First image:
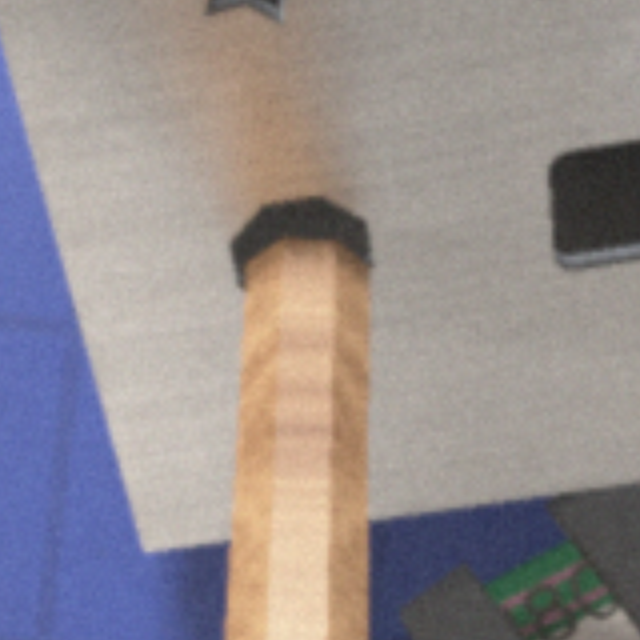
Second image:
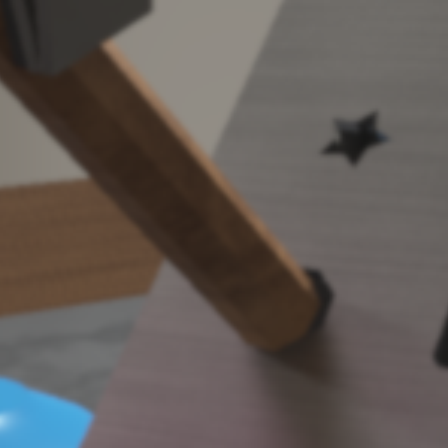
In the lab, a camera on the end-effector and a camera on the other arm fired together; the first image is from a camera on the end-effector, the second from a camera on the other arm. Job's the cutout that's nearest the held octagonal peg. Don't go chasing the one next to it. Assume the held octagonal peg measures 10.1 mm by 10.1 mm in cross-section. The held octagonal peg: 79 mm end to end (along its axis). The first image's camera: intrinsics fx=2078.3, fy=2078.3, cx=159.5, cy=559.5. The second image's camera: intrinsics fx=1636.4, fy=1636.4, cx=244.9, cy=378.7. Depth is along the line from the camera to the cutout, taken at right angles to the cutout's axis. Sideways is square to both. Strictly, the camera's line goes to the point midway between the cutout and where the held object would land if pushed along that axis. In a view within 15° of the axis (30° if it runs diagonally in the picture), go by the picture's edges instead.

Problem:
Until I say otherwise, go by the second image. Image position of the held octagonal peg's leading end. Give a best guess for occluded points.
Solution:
(280, 314)

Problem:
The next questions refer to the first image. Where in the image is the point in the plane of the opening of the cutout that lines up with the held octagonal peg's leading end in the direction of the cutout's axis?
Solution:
(307, 272)

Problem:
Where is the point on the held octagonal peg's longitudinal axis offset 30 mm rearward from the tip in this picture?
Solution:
(298, 565)

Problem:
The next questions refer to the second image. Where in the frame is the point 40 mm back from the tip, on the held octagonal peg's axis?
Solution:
(110, 121)

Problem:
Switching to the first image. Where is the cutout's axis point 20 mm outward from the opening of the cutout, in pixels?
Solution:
(318, 417)

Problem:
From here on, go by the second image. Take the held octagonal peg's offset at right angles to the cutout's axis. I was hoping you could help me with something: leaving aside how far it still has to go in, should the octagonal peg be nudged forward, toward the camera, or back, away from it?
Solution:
back

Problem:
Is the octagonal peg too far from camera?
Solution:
No

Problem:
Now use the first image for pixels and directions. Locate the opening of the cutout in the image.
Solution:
(301, 255)

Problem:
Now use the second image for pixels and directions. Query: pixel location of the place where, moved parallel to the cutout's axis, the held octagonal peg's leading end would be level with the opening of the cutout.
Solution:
(283, 318)

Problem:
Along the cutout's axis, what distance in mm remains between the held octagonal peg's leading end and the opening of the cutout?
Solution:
0.8 mm

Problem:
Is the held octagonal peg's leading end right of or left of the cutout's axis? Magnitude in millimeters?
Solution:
Left, 1.1 mm

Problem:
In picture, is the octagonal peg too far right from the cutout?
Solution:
No

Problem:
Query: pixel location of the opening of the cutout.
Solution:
(286, 305)

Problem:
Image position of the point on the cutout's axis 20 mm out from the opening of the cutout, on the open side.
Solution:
(231, 202)

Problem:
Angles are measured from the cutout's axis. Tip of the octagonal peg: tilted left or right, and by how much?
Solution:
Right by 8°

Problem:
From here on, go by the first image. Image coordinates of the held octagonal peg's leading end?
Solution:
(307, 278)
